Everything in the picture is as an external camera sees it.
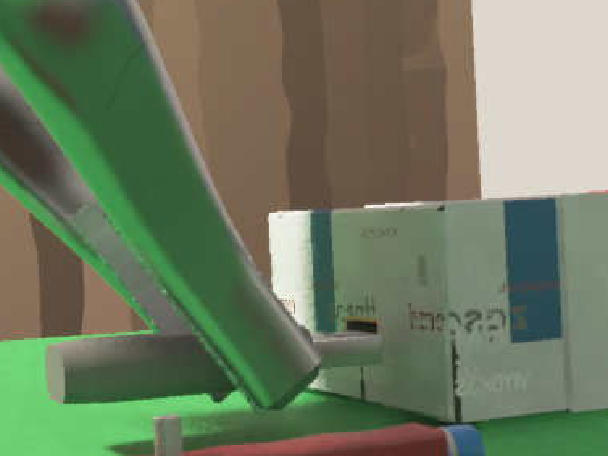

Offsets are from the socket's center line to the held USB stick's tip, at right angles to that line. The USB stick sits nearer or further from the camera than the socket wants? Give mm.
Nearer, 11.4 mm.
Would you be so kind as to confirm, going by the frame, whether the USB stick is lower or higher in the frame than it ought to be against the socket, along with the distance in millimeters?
Lower, 1.9 mm
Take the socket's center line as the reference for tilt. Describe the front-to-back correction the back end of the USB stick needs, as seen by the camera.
Leaning toward the camera
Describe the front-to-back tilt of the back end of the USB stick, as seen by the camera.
Leaning away from the camera
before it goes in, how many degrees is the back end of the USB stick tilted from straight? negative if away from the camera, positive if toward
-3°
